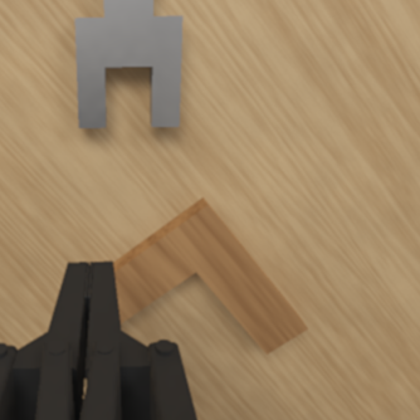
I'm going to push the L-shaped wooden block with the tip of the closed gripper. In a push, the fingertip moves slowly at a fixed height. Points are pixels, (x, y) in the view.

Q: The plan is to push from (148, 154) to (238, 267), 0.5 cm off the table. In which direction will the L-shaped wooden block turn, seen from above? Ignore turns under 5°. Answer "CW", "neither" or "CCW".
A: CW
